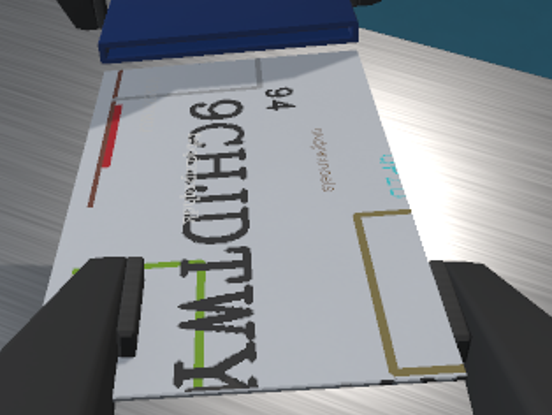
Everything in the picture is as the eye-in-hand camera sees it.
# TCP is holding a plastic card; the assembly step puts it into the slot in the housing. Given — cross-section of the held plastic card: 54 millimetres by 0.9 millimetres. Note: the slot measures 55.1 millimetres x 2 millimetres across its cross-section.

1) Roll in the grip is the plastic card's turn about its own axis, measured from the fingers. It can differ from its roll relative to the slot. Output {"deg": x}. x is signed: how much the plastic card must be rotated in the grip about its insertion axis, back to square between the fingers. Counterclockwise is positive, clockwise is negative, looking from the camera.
{"deg": -6}

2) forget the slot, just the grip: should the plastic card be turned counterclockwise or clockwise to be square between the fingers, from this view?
clockwise

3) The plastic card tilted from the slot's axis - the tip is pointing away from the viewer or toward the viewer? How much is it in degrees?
0°

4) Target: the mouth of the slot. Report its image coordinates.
(227, 43)

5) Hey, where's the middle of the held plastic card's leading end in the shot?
(229, 62)

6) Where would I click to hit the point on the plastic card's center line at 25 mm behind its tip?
(231, 124)

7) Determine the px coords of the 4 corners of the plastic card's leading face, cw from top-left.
(110, 70), (350, 49), (350, 53), (111, 74)

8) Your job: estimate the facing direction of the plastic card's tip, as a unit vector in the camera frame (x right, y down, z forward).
[0.01, -0.48, 0.88]

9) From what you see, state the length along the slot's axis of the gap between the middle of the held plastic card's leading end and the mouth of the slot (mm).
10.1 mm

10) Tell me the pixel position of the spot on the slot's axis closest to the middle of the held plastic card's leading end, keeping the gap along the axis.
(228, 63)

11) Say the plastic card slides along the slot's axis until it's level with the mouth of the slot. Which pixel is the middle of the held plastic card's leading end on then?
(229, 41)

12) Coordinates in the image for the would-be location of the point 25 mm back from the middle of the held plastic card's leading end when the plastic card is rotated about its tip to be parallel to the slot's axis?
(231, 124)
